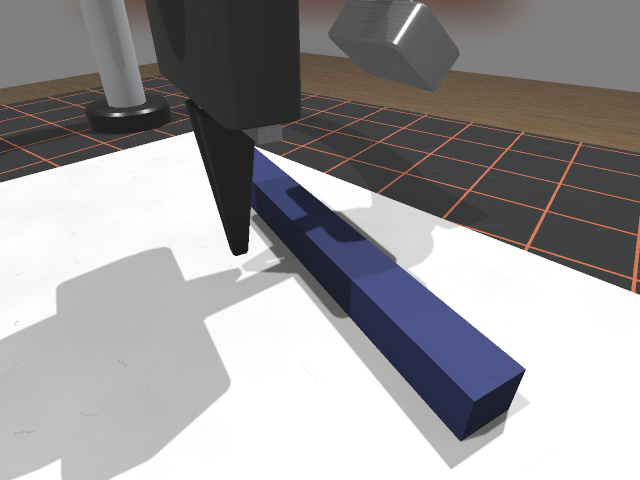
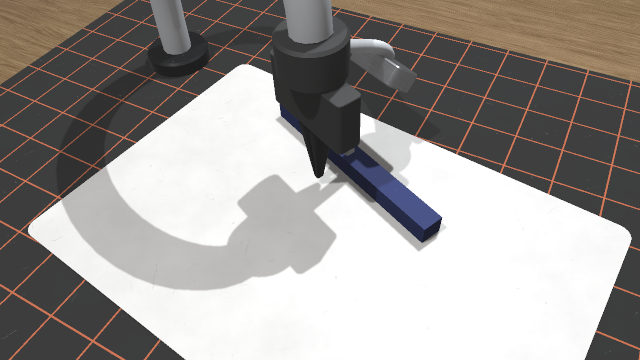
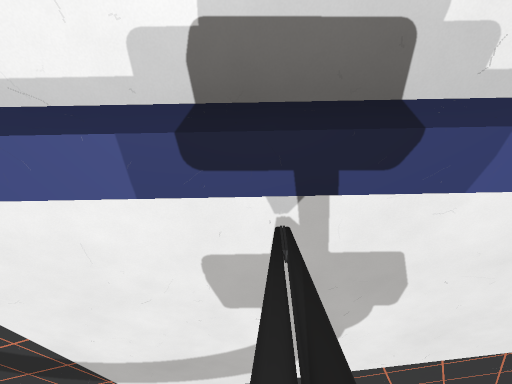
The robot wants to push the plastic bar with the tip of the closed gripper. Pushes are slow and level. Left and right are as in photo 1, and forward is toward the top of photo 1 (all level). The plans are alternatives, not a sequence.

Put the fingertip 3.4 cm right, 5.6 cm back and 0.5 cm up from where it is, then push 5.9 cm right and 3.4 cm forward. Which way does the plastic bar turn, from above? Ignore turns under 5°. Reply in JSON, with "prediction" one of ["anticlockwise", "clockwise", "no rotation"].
{"prediction": "anticlockwise"}

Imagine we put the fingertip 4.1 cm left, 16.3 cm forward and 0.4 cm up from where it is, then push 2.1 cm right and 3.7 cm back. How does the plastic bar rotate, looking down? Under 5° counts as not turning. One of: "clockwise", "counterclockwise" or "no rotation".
no rotation

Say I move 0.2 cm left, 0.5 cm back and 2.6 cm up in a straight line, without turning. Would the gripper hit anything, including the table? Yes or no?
No

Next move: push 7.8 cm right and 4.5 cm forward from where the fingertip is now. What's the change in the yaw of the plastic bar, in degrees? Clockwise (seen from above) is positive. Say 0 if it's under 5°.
21

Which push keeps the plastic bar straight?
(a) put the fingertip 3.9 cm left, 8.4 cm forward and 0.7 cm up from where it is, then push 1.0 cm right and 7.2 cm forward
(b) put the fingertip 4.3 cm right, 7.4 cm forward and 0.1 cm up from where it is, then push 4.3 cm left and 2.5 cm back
(a)

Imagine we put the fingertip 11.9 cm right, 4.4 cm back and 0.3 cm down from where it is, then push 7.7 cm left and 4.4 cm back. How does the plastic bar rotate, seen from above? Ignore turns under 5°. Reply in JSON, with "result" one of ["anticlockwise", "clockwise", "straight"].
{"result": "clockwise"}

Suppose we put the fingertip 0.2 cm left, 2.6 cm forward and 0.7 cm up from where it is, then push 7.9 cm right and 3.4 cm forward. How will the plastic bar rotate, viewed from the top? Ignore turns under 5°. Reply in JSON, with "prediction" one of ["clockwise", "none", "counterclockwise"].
{"prediction": "clockwise"}

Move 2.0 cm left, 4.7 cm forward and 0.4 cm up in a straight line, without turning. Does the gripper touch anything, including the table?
No

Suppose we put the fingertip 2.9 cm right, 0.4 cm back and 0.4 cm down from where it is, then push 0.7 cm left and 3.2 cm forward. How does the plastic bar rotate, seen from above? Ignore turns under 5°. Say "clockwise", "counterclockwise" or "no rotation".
no rotation

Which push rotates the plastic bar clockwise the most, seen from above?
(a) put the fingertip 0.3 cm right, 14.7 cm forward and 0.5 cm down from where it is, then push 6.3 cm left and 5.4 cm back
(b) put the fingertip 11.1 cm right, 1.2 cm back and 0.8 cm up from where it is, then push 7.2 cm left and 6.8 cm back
(b)

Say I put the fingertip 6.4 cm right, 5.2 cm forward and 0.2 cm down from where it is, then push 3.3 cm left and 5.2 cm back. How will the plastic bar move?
It slides along with almost no turn.

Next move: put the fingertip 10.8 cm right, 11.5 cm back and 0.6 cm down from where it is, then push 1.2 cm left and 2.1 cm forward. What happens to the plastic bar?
It slides along with almost no turn.

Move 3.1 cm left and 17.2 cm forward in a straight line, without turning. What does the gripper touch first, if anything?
The plastic bar
